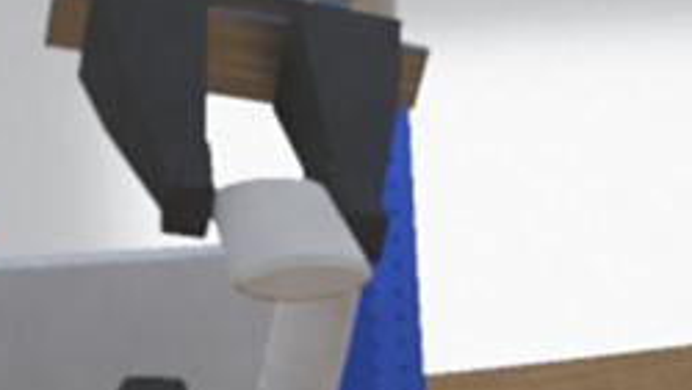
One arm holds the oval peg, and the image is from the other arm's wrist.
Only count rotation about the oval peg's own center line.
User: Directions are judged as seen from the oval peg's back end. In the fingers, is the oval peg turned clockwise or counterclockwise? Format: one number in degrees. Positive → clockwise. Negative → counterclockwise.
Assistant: 10.1
